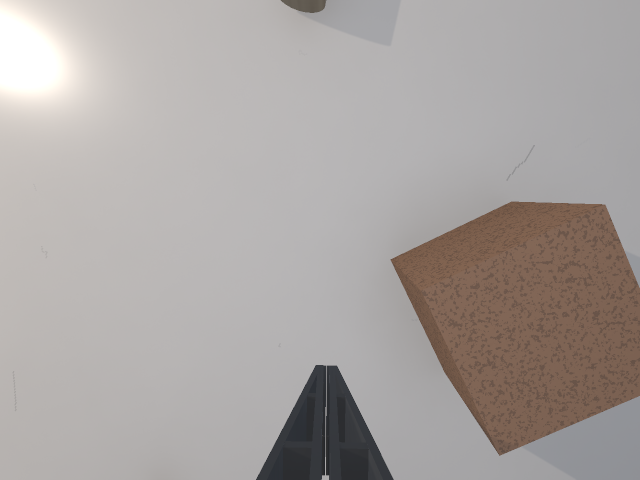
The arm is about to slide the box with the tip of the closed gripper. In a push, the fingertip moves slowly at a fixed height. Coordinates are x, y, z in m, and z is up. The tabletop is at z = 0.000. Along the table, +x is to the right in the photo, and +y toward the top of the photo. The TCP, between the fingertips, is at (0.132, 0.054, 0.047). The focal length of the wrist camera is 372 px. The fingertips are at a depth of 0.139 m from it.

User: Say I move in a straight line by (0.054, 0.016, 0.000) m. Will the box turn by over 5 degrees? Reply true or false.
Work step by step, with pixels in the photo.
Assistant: The push goes from (326, 379) to (473, 340).
In the photo, it goes mostly right.
The center of mass is at (506, 308). Projected to the push's height, it's at (529, 322).
The push's line passes through the center of mass.
Pushing right, through the center of mass, slides it with almost no turn.
Answer: false
